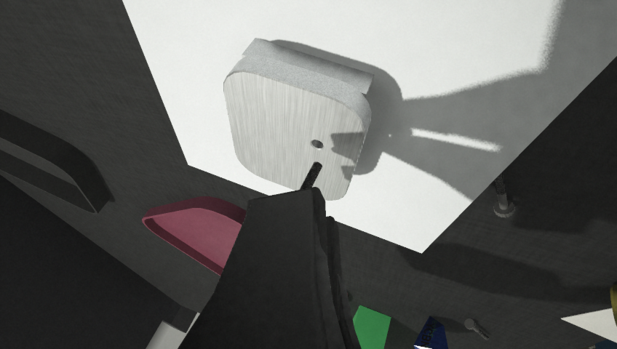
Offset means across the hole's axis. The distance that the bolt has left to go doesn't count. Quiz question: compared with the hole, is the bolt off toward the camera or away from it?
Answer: Toward it
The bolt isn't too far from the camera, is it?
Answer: No, it isn't.
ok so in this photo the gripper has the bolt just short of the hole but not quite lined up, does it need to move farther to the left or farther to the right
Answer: farther to the left
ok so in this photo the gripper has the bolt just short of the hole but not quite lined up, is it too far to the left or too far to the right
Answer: too far to the right
